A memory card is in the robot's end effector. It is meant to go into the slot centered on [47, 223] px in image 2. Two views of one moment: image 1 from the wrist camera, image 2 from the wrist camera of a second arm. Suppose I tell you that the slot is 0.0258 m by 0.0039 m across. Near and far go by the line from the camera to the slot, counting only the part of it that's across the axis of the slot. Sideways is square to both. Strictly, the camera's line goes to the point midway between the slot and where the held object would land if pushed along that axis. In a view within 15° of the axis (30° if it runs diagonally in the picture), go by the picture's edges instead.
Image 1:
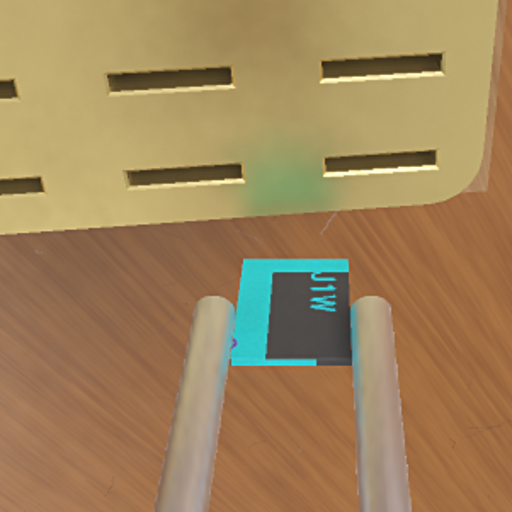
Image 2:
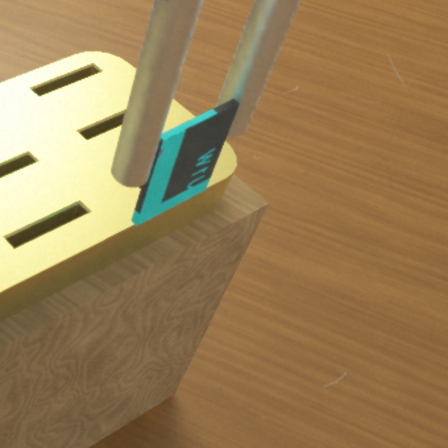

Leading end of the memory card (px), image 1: (296, 262)
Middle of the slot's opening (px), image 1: (184, 176)
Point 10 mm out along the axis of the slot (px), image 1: (181, 199)
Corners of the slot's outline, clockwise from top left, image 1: (126, 172), (240, 165), (242, 180), (129, 187)
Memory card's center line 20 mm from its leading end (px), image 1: (293, 321)
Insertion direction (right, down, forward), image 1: [-0.08, -0.57, 0.82]
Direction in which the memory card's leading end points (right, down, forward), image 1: [0.00, -0.60, 0.80]
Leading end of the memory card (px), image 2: (168, 205)
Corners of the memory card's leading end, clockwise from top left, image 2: (130, 221), (200, 184), (205, 190), (136, 226)
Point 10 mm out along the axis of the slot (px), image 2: (54, 198)
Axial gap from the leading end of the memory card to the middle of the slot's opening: 11 mm
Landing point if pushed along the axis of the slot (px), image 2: (157, 234)
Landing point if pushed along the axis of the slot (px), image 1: (293, 234)

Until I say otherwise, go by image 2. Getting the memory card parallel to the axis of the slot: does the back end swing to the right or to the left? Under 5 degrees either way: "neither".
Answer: neither

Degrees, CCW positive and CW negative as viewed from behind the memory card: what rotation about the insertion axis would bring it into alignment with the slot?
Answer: 2°

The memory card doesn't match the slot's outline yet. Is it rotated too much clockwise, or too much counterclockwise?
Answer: It's rotated too much clockwise.

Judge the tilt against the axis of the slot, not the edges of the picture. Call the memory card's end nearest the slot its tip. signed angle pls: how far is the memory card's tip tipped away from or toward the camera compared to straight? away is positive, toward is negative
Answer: +5°

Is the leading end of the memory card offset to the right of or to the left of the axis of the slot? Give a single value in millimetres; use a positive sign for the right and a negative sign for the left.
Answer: 29

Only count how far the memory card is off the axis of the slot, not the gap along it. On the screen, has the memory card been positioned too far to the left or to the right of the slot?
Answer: It has been positioned too far to the right.

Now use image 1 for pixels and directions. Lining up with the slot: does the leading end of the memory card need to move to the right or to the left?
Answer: Left

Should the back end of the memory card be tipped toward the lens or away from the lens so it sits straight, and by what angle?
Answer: Toward the lens, 2°

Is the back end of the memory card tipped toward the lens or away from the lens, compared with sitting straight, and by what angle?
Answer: Away from the lens, 2°

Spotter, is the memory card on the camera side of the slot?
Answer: No

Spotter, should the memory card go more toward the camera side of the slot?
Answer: Yes
